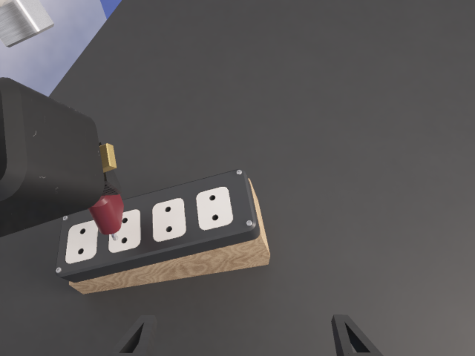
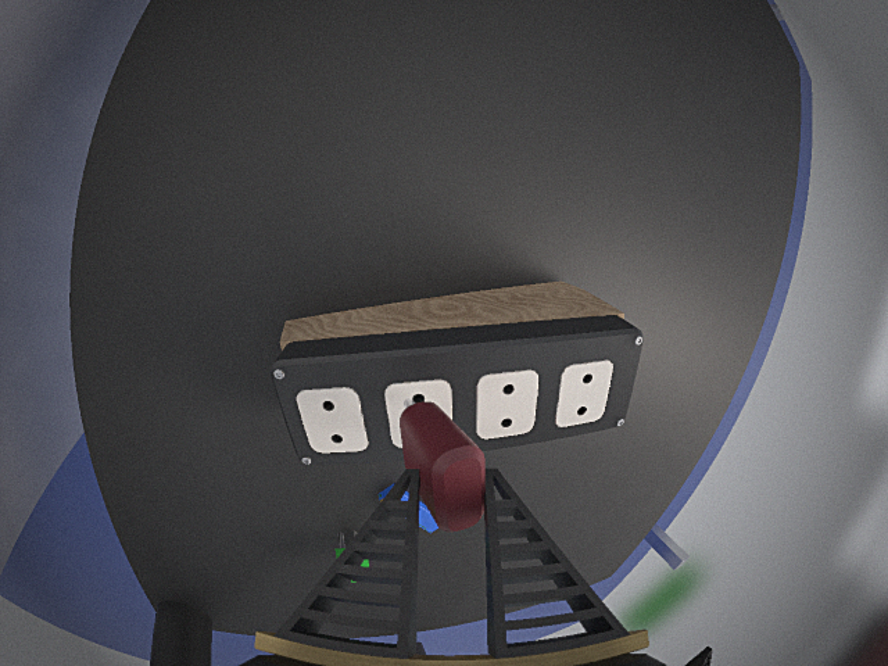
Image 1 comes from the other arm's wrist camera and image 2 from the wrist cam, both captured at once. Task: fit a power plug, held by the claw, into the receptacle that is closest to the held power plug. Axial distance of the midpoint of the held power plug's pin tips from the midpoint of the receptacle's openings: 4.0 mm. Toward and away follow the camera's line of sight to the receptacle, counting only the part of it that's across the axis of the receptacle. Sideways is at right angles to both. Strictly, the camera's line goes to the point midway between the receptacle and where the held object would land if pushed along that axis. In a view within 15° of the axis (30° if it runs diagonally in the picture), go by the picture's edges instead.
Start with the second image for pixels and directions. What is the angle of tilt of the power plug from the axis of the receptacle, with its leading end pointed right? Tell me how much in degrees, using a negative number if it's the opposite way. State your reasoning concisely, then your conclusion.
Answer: Leading end at (410, 421)
50 mm back along its center line: (455, 485)
If it were straight, that would be at (415, 510)
The difference has a component of 41.0 px right
At about 3.09 px/mm, that's 41.0 / 3.09 = 13.3 mm
Its rear end leans asin(13.3 / 50) = 15° that way, so its leading end points left
So: -15

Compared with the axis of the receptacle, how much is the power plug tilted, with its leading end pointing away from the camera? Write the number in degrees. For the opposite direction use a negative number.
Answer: 10

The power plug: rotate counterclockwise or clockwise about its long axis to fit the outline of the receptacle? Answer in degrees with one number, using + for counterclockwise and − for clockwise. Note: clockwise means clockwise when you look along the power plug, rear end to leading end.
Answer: 1

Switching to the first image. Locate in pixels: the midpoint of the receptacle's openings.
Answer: (124, 230)

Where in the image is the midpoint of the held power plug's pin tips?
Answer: (117, 229)

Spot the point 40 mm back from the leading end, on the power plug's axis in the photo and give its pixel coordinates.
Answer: (104, 200)

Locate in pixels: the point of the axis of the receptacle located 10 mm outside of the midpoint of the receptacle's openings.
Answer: (118, 225)

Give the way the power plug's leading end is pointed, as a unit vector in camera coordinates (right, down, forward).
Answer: [-0.02, 0.67, 0.74]

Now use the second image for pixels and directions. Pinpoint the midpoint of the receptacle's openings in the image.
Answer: (420, 416)

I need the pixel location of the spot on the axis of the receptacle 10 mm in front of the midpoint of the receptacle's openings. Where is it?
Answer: (421, 430)

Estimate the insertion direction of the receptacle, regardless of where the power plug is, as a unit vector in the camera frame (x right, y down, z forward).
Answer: [-0.12, -0.38, 0.92]

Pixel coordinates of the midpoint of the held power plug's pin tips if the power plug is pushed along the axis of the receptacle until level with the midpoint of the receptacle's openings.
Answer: (409, 416)

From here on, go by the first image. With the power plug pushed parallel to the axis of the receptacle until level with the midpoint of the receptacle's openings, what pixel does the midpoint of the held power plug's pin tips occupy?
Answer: (119, 231)

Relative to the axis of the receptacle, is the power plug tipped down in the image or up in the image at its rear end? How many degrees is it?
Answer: Up, 17 deg

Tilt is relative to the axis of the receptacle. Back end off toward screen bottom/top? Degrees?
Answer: Toward screen top, 17°

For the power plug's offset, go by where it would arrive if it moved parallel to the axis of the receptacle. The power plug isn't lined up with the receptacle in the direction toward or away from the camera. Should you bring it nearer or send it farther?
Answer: Nearer

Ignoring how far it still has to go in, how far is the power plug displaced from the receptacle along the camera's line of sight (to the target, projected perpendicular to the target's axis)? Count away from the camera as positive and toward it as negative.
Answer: +3.7 mm
